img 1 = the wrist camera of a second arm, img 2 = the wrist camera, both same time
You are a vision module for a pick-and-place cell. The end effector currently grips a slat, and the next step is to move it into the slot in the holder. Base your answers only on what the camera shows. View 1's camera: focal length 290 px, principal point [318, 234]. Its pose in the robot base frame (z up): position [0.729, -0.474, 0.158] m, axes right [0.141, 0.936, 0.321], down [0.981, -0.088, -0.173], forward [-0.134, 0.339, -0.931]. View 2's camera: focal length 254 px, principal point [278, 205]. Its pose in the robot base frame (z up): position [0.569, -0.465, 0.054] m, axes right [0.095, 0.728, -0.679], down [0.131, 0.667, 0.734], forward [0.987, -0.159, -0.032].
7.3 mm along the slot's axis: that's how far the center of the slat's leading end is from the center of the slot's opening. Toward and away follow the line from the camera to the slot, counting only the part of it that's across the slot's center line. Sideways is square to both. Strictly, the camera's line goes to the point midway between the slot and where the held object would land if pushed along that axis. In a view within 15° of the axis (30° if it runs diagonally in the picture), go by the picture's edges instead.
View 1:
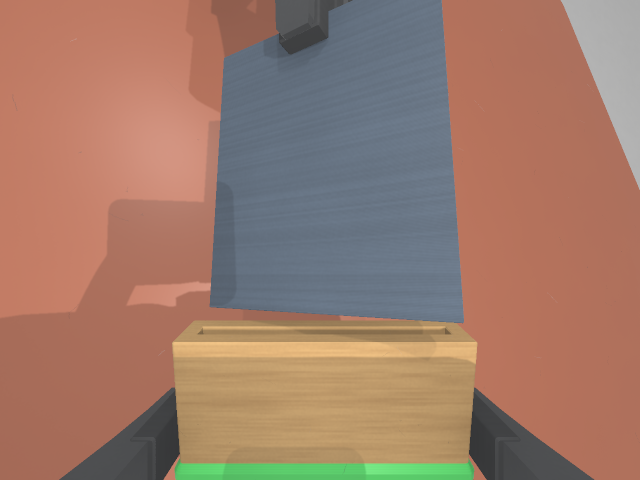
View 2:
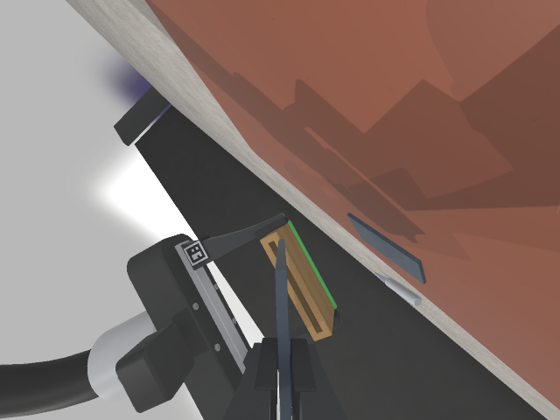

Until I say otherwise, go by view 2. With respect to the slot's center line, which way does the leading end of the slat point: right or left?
left
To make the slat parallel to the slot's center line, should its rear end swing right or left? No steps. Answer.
left
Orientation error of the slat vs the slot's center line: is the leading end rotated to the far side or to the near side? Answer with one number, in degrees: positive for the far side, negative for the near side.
+13
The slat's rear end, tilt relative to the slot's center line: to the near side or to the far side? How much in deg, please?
near side, 13°
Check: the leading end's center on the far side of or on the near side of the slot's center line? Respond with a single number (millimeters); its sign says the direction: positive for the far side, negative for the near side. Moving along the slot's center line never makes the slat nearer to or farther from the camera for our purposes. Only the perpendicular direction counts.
+3.0
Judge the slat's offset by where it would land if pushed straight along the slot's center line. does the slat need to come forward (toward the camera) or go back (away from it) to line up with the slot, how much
forward, 3.0 mm
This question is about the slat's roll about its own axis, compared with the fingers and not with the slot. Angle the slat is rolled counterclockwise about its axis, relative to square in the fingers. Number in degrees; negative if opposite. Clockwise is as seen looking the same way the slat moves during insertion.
+3
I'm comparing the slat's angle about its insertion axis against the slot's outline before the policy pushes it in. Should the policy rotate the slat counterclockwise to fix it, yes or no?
Yes.
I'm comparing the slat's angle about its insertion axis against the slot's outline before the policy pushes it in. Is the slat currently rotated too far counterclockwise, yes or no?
No.
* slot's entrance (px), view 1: [324, 330]
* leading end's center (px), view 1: [313, 312]
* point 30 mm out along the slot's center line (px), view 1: [324, 220]
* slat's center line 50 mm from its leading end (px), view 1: [314, 125]
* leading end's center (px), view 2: [283, 291]
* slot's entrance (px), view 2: [295, 287]
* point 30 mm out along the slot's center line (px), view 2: [284, 310]
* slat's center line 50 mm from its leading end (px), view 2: [283, 328]
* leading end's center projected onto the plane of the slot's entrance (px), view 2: [286, 286]
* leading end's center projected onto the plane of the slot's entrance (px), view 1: [313, 340]
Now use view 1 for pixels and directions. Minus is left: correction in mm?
2.8 mm
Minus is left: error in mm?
-2.8 mm
